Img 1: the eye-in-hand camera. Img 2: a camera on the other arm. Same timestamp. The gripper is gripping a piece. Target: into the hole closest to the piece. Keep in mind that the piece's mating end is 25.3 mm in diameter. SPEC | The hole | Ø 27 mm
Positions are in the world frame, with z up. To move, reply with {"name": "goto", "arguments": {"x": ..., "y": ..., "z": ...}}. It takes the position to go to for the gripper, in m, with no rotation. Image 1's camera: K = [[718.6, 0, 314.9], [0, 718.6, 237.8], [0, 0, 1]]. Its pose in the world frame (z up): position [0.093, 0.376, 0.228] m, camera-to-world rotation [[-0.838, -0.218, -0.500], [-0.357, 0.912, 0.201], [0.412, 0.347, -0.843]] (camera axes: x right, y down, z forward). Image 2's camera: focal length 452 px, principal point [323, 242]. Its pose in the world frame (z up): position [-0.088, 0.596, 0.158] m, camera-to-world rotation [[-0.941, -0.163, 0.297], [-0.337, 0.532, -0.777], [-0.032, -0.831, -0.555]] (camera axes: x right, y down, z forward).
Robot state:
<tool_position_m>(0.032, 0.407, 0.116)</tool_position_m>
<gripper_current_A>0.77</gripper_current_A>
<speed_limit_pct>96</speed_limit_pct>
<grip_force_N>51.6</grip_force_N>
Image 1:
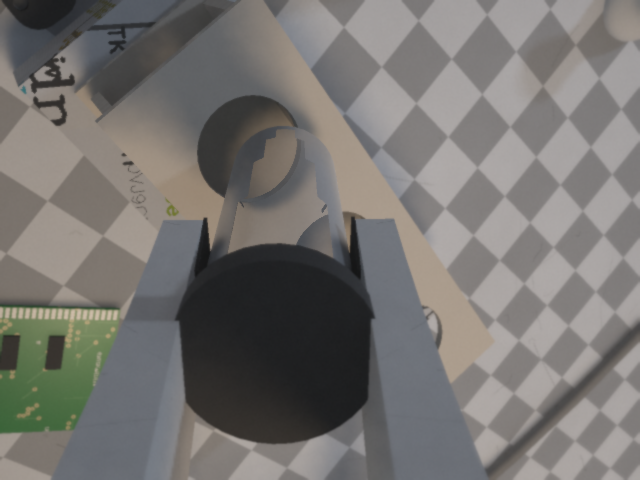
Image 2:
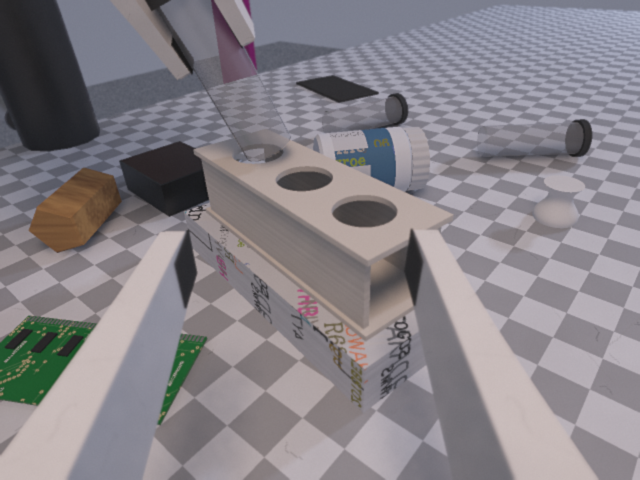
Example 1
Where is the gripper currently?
(0.032, 0.407, 0.116)
